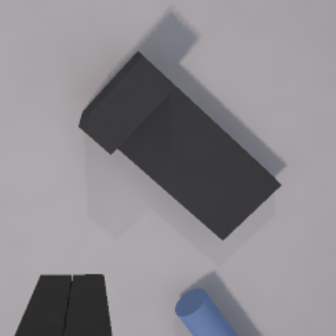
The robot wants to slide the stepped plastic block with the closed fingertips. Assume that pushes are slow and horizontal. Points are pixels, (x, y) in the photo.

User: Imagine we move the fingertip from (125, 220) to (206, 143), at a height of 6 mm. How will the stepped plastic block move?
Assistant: It slides, and turns counterclockwise by about 45° (seen from above).
